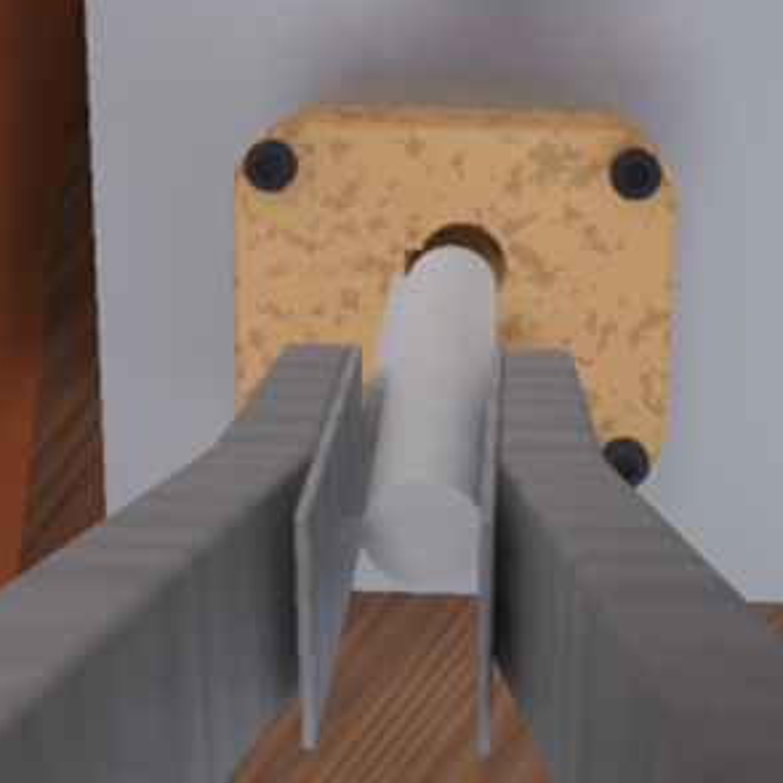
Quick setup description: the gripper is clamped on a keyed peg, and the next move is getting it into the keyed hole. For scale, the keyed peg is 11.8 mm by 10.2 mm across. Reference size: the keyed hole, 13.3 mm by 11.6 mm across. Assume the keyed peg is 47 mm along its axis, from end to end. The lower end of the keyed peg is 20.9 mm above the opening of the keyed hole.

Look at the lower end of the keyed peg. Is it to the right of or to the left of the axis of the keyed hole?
Left
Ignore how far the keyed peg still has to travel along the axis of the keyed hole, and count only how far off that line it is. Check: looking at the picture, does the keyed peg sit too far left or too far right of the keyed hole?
Too far left
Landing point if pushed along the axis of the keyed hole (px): (461, 241)
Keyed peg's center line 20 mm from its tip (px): (441, 372)
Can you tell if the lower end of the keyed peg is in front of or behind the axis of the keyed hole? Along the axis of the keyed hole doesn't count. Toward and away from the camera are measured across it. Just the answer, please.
In front
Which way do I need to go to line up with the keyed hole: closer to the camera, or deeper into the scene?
Deeper into the scene.
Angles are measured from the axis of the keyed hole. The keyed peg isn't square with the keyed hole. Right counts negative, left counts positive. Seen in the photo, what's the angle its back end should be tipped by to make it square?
2°
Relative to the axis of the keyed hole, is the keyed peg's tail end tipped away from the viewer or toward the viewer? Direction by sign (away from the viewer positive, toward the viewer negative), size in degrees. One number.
8
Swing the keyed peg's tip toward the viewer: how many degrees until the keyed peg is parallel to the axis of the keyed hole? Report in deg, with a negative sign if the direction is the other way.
-8
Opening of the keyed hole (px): (461, 267)
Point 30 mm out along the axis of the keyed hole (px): (447, 341)
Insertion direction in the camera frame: [0.02, -0.18, 0.98]
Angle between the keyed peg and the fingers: 5°
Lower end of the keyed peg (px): (451, 287)
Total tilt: 9°
